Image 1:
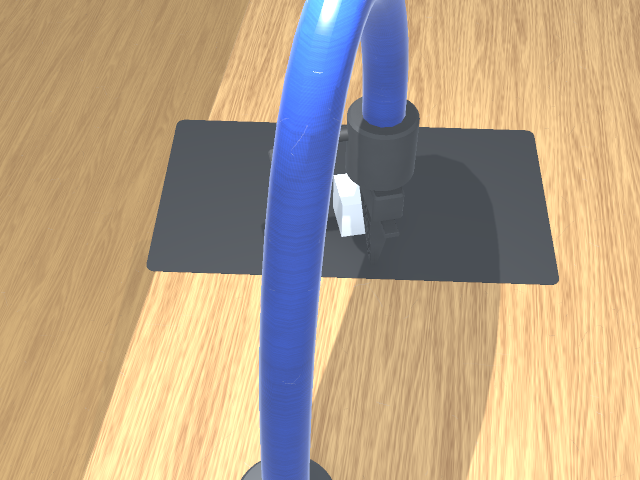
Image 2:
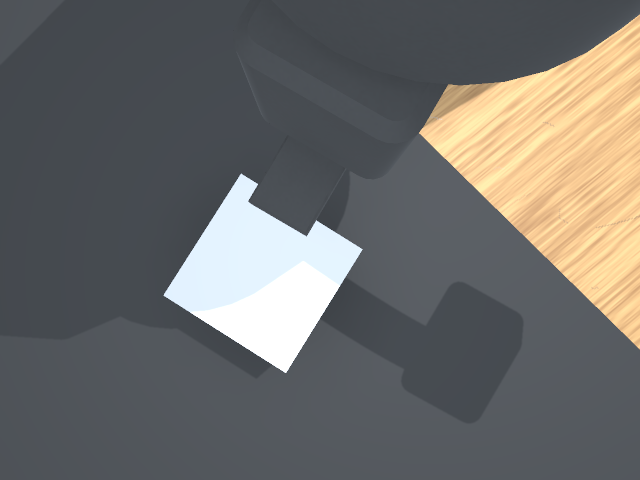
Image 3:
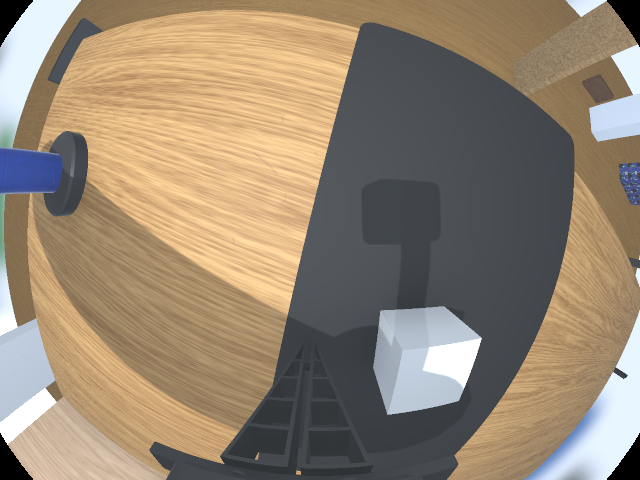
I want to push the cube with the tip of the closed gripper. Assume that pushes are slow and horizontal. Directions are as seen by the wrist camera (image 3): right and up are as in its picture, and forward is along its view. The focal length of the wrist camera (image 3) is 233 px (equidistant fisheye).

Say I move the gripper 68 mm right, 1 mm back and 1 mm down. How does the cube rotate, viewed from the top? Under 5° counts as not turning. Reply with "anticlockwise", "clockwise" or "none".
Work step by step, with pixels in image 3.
The push goes from (309, 346) to (407, 342).
In image 3, it goes mostly right.
The center of mass is at (420, 357). Projected to the push's height, it's at (411, 342).
The push's line passes through the center of mass.
Pushing right, through the center of mass, slides it with almost no turn.
Answer: none
